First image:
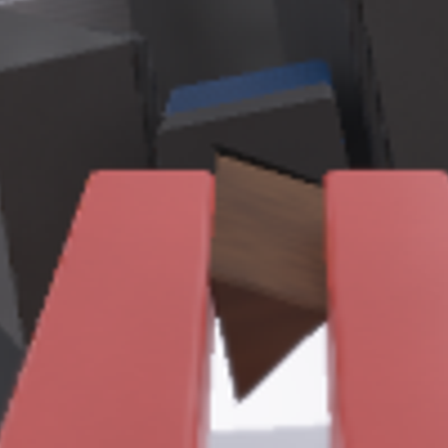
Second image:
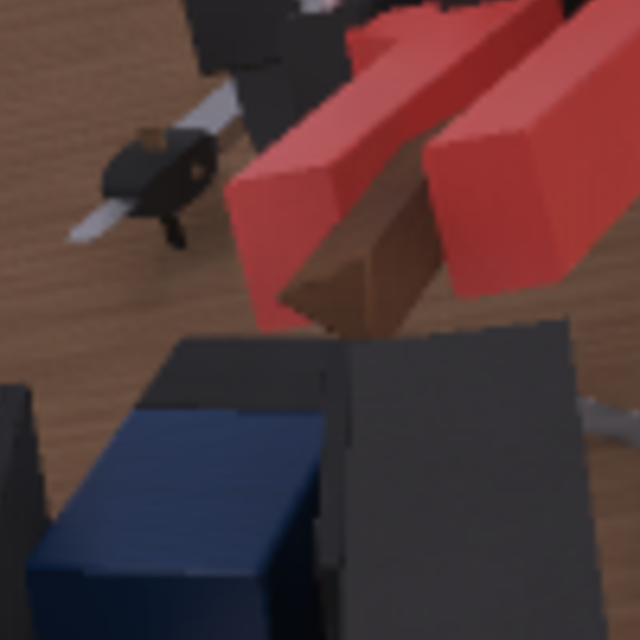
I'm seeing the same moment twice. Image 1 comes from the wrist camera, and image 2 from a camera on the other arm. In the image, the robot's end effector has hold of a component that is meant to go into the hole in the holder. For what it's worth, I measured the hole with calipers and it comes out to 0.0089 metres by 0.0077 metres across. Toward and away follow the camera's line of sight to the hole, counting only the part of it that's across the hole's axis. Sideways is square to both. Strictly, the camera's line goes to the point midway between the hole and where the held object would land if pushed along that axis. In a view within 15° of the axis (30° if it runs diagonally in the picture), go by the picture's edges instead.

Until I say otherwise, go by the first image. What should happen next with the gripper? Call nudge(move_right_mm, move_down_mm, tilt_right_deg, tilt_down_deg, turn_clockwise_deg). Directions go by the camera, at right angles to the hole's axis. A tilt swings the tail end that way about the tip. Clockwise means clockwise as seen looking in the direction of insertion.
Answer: nudge(-0.3, 1.7, 0, -4, 2)

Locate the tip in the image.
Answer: (263, 203)

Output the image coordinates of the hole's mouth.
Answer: (259, 199)

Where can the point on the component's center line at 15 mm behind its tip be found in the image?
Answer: (261, 266)

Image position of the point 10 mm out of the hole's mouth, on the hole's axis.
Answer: (258, 225)

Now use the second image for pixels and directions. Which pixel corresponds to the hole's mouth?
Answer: (294, 426)

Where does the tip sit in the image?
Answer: (339, 304)

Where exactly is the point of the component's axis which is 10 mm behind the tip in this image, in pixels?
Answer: (386, 242)

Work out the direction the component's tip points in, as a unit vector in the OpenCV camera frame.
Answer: [-0.17, 0.23, -0.96]

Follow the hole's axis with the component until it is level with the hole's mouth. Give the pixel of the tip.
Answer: (280, 402)

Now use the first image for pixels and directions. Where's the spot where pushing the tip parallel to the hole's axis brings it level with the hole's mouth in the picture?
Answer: (264, 174)
